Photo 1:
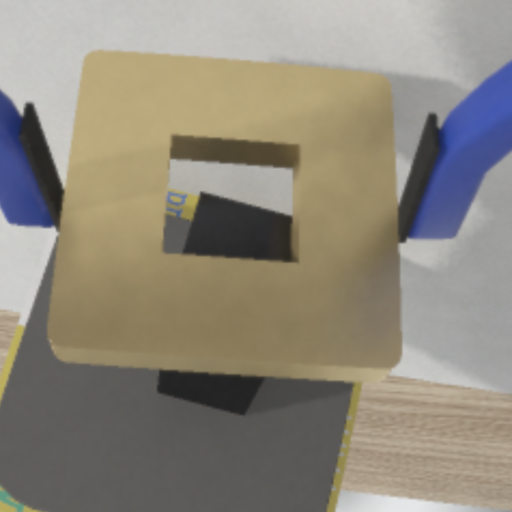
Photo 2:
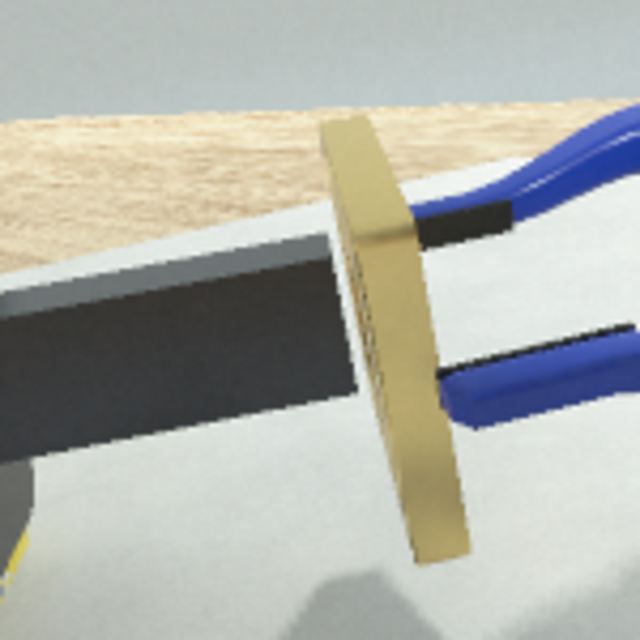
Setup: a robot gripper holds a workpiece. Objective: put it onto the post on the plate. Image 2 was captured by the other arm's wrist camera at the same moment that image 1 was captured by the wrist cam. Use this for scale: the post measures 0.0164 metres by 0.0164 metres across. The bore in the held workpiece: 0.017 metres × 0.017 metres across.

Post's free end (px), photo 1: [244, 259]
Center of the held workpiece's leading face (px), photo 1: [229, 219]
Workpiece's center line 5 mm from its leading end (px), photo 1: [232, 202]
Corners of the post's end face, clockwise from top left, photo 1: [200, 191], [315, 222], [290, 331], [169, 298]
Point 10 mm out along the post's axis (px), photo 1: [254, 226]
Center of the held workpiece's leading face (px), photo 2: [363, 332]
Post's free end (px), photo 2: [343, 309]
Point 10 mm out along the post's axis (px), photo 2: [425, 293]
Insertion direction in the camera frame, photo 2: [-0.98, 0.19, -0.09]
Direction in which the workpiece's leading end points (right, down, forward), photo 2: [-0.97, 0.21, -0.11]
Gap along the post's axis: 2 mm
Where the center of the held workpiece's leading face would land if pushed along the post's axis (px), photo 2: [348, 335]
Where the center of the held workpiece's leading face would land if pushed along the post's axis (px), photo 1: [227, 225]
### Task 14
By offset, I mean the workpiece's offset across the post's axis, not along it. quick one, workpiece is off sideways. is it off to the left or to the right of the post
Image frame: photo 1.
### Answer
to the left
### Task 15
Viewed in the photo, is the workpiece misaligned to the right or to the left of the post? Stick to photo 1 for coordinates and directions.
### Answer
Left
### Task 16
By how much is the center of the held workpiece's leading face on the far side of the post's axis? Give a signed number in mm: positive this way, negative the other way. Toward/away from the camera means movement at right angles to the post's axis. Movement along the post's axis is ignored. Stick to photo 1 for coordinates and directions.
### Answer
4
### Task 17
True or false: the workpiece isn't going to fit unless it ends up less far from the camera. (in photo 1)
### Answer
True
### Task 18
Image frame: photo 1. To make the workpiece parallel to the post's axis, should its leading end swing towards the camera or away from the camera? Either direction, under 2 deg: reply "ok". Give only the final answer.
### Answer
ok
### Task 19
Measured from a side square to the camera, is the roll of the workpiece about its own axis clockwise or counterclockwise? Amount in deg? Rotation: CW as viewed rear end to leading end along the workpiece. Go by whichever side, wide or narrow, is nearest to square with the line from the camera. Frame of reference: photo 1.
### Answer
Counterclockwise, 8 deg
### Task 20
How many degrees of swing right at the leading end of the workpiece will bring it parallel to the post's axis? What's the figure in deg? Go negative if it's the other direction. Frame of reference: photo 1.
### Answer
-1
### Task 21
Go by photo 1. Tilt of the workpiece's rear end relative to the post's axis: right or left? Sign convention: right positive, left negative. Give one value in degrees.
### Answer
-1
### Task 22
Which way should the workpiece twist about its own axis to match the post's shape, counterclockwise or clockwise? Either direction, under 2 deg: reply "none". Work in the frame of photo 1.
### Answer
Clockwise
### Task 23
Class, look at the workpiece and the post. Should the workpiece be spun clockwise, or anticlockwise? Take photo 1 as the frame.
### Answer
clockwise
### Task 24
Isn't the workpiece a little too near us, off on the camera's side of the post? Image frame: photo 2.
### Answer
No
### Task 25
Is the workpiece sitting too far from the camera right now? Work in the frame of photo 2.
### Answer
Yes
